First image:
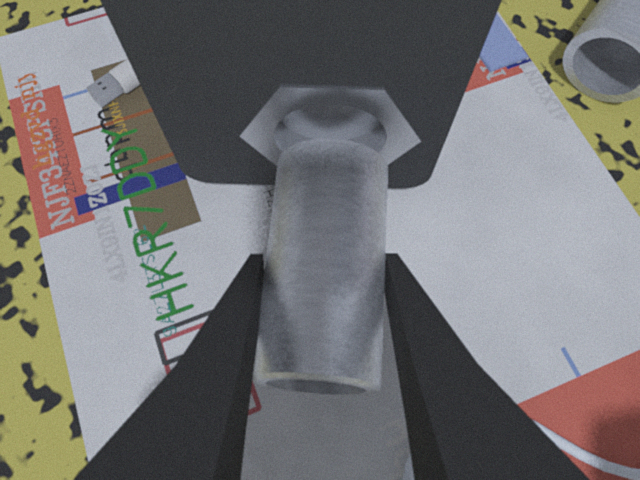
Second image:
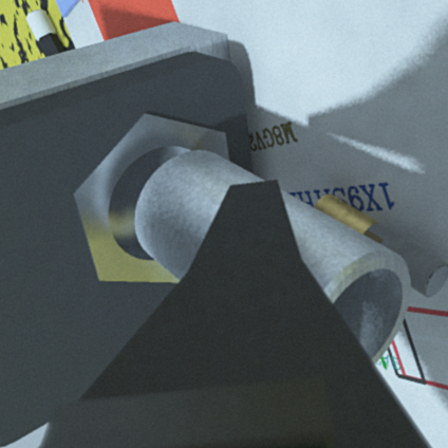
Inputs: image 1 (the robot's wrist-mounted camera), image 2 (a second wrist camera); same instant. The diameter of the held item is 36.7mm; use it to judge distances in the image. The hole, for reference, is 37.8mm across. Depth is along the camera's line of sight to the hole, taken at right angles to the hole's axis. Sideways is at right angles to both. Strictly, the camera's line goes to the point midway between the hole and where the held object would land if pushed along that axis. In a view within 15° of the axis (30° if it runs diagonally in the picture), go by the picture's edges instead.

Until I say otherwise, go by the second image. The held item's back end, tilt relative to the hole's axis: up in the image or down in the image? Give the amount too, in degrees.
down, 1.8°

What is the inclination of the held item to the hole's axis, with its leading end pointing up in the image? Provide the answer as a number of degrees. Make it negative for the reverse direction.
1.8

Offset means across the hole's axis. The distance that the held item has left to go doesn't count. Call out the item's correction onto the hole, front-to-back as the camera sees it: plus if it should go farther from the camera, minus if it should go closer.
-1.2 mm

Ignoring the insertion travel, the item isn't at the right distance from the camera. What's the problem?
It's too far from the camera.

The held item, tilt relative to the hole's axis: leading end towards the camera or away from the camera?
towards

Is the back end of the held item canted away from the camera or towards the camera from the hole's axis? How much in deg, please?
away, 1.9°
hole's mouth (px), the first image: (330, 138)
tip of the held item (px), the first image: (332, 169)
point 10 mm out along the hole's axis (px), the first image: (329, 164)
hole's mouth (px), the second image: (164, 204)
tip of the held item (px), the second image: (188, 208)
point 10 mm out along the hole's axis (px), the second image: (181, 215)
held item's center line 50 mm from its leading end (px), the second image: (298, 283)
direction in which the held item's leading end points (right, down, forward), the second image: [-0.62, -0.39, 0.68]
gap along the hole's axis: 9.7 mm
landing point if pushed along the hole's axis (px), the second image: (172, 197)
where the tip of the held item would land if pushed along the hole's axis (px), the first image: (333, 144)

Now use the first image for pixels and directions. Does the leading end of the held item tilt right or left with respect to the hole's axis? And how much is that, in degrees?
right, 2.6°

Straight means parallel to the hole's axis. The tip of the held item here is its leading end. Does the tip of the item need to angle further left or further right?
Further left

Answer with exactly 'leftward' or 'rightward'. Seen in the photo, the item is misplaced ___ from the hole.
rightward

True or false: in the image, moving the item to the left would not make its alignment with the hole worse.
True
